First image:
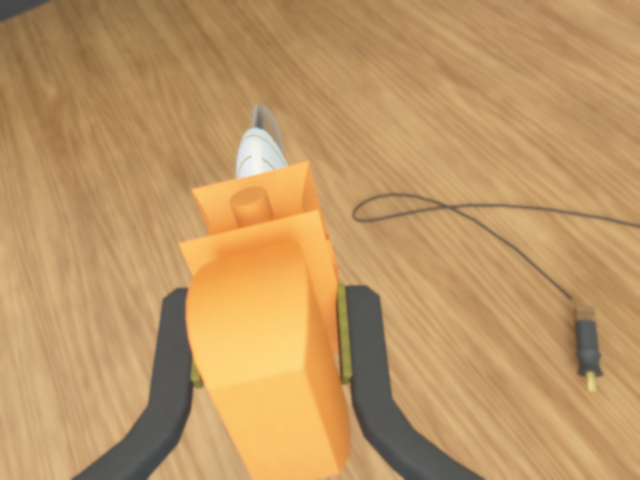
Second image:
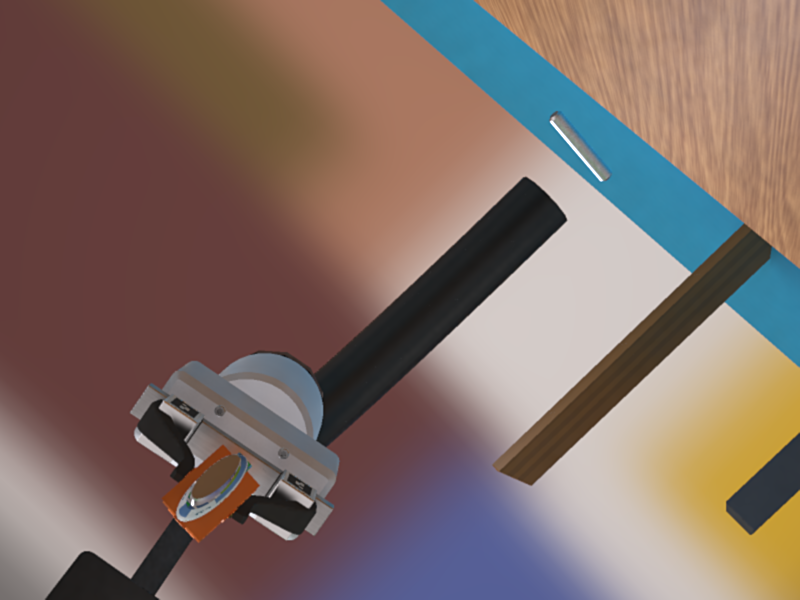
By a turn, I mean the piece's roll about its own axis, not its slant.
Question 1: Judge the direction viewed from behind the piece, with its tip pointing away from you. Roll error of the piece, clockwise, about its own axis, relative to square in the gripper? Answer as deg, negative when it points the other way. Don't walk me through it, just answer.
-14.3
